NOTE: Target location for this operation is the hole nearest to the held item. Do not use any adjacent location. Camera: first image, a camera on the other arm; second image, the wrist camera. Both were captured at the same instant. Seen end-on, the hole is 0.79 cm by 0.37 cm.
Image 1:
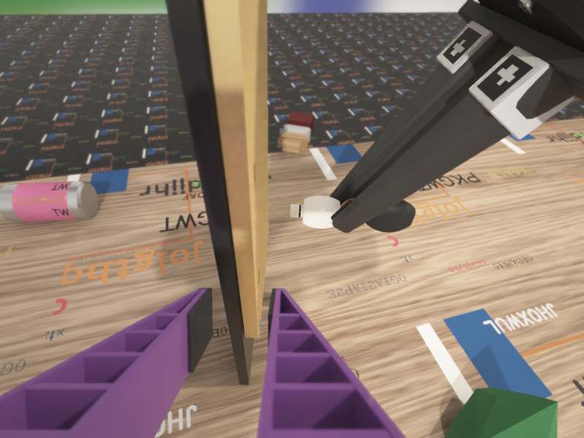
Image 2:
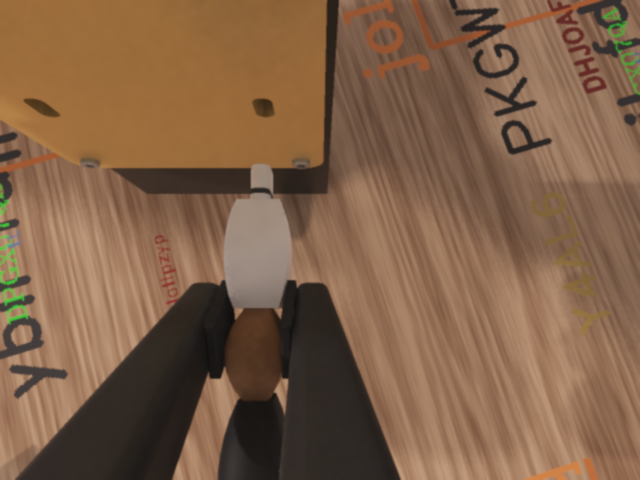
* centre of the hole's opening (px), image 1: x=266, y=209
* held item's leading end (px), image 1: x=290, y=210
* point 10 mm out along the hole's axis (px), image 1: x=286, y=210
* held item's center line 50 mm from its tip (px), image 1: x=388, y=215
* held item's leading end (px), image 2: x=262, y=170
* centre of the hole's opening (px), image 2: x=263, y=108
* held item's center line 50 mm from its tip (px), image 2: x=256, y=464
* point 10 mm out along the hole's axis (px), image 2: x=262, y=159
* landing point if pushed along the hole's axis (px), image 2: x=263, y=108
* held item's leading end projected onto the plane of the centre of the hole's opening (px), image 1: x=266, y=209
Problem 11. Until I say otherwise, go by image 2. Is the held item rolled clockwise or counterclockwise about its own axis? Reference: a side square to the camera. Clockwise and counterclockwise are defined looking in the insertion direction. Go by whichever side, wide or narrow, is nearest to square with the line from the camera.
counterclockwise
